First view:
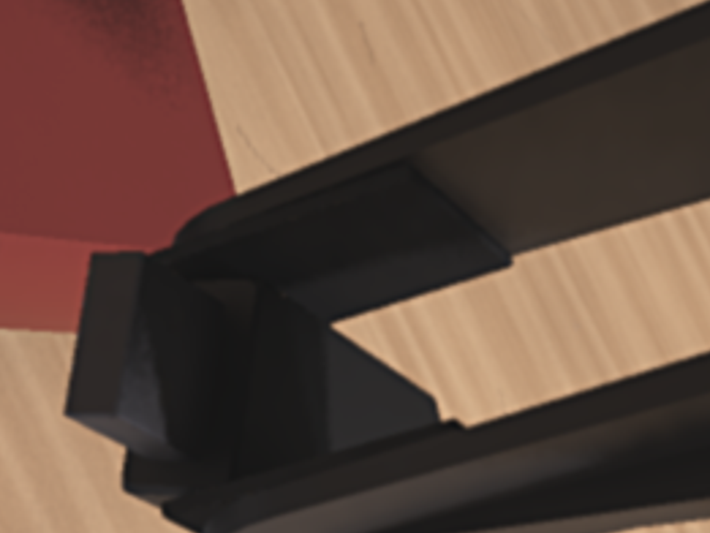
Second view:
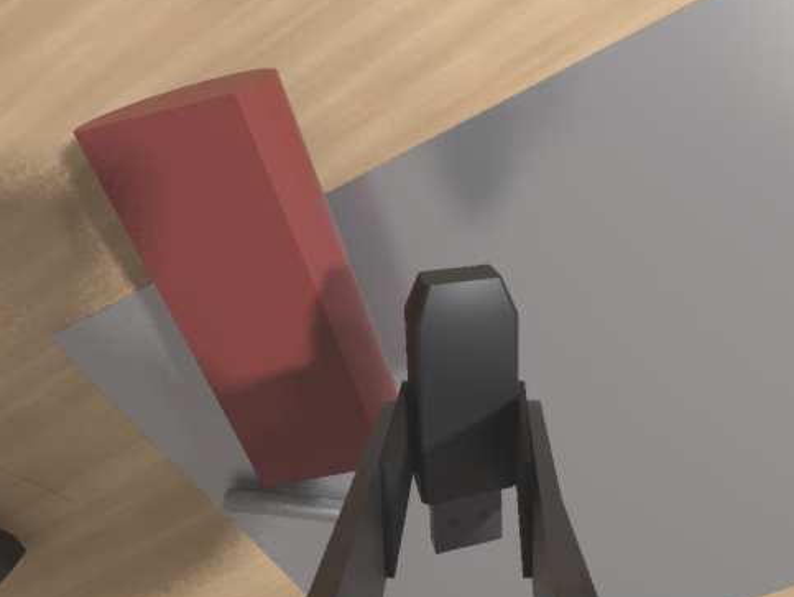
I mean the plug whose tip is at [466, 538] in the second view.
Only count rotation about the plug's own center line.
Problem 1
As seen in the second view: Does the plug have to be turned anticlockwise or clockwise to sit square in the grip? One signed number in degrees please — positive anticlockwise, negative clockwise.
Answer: -17
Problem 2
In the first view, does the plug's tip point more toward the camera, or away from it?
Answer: toward
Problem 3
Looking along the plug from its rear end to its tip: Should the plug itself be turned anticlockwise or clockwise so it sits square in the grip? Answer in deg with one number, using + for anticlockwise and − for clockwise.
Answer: -17
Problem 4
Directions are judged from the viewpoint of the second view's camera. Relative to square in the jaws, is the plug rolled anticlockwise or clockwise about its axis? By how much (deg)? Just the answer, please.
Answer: 17° anticlockwise
